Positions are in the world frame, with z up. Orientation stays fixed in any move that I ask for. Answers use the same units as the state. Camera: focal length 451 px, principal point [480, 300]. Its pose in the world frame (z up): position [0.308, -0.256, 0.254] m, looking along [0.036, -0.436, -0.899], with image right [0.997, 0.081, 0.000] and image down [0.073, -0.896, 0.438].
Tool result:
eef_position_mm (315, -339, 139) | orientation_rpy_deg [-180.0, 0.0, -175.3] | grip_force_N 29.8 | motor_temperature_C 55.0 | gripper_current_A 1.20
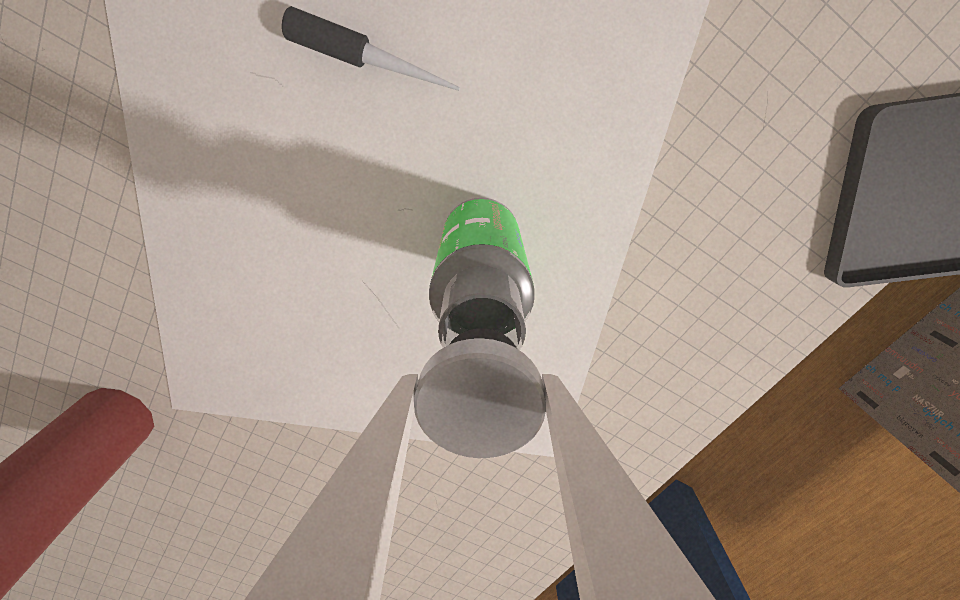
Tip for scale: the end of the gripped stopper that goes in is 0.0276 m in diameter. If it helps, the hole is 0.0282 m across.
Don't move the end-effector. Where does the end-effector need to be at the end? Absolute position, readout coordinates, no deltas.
(315, -339, 139)
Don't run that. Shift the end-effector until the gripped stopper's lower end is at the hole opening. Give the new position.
(315, -334, 128)
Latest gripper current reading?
1.20 A
